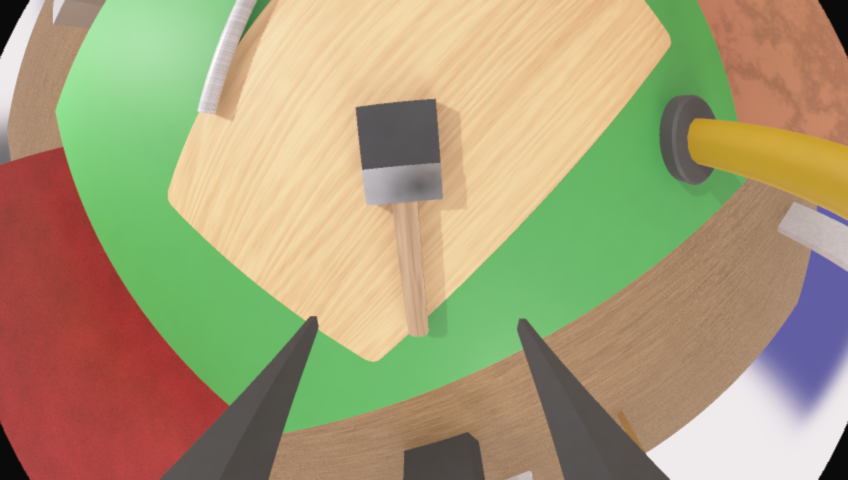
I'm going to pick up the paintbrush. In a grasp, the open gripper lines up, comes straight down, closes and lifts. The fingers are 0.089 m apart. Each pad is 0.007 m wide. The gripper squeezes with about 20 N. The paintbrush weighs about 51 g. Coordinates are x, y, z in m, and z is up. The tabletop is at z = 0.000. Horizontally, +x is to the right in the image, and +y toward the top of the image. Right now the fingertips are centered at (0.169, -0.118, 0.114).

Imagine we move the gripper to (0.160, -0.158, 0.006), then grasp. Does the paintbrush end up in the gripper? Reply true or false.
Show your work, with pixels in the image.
Open fingertips: (354, 282) and (461, 283)
Their height above the table: 0.006 m
Way in: clear.
The fingers overlap it by 0.006 m from their tips.
Width at the pads: 0.017 m
Once gripped, the pads press on it head-on.
Weight: about 51 g
Center of mass: (405, 201), 0.069 m horizontally from the middle of where it's gripped
The pads can hold that.
Answer: true
